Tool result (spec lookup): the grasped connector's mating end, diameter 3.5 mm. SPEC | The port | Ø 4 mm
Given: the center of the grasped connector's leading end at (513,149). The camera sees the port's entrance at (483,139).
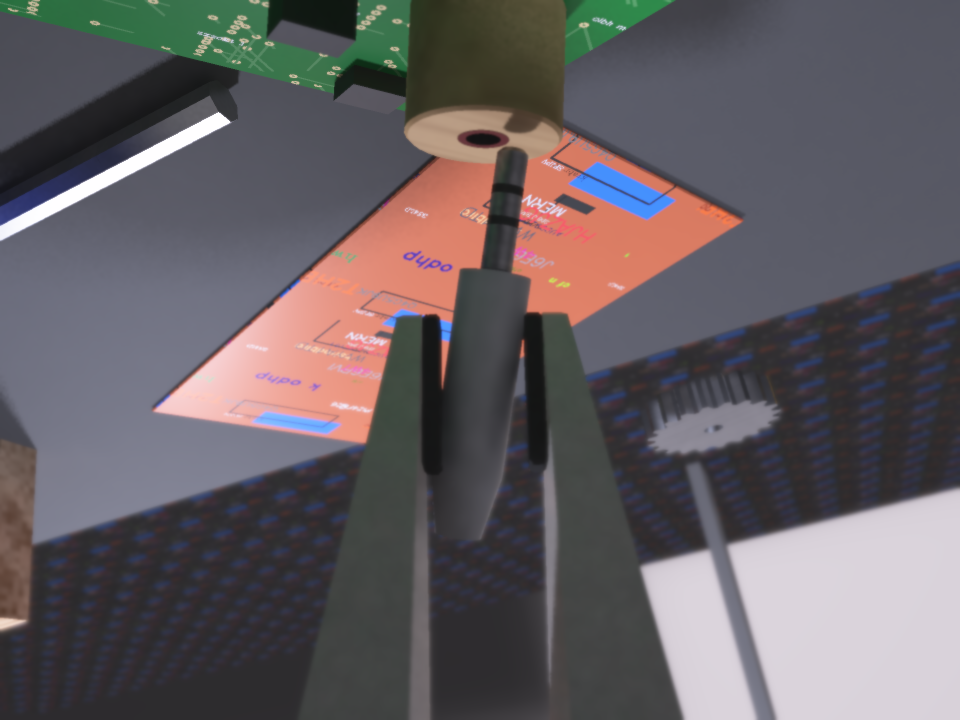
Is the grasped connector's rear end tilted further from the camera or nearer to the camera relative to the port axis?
Further

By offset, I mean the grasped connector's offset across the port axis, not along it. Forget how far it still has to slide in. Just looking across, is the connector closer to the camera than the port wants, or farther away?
closer

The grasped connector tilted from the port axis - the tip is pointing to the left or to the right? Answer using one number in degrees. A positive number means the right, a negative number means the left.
6

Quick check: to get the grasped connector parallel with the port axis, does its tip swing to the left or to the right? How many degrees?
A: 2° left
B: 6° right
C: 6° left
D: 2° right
C

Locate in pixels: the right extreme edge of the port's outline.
(501,139)

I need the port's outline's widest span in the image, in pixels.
35

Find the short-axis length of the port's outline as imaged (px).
12

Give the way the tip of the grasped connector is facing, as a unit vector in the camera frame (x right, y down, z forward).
[0.14, -0.99, 0.03]

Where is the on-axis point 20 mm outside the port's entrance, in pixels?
(476,313)

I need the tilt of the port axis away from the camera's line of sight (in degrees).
70

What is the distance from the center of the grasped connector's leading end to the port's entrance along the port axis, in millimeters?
2

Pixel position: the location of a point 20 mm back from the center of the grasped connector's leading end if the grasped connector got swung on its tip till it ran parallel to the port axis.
(507,328)

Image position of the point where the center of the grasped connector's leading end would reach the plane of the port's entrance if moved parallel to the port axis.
(514,133)

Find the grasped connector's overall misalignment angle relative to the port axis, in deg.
8

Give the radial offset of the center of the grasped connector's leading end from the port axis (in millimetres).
4
